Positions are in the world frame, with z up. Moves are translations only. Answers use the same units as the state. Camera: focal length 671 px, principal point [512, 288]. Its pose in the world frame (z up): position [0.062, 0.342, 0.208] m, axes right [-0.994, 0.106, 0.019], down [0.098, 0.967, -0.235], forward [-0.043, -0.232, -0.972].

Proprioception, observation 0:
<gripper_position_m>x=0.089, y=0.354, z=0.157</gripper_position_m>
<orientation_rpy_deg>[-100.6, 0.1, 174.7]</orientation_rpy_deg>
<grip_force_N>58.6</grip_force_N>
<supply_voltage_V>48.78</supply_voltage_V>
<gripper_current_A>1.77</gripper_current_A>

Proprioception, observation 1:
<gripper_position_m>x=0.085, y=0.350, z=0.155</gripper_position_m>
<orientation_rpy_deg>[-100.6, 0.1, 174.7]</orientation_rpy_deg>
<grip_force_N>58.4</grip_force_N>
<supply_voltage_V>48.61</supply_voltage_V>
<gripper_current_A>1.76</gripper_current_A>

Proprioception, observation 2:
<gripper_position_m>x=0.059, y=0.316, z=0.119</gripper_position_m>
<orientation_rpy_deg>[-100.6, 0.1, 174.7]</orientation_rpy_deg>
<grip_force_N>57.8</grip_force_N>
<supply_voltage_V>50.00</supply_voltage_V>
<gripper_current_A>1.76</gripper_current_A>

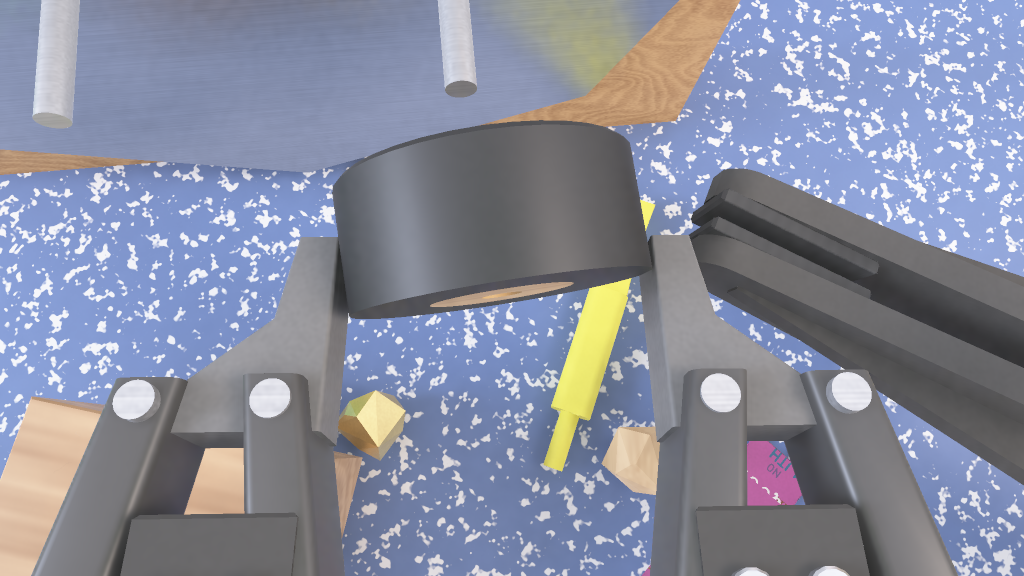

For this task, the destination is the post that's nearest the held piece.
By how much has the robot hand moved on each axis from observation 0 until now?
x=-0.030, y=-0.038, z=-0.038
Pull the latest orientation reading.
[-100.6, 0.1, 174.7]
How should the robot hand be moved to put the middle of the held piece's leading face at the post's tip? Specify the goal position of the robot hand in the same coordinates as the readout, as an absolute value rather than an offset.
x=0.061, y=0.304, z=0.120
